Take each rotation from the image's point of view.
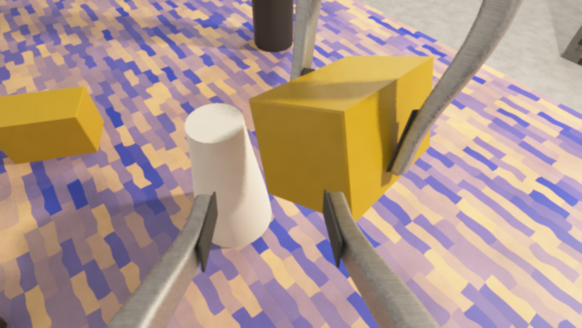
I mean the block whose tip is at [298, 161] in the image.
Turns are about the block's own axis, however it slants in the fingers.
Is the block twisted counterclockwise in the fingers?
Yes

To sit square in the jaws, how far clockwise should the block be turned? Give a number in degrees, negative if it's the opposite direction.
16
